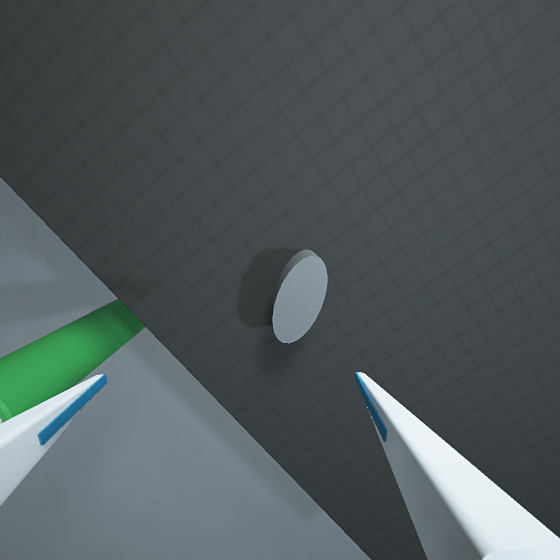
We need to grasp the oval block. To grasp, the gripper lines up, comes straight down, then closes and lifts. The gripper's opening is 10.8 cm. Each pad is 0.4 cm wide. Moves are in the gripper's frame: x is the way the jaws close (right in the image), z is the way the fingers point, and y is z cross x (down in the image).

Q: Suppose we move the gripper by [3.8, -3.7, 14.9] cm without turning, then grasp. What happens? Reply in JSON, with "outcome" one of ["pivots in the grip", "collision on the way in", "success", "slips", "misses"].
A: {"outcome": "slips"}

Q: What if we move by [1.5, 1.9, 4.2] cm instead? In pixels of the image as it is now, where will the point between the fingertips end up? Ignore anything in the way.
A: [269, 361]

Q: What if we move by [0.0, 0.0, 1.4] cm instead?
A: [236, 359]

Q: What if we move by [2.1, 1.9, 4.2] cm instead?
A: [278, 361]
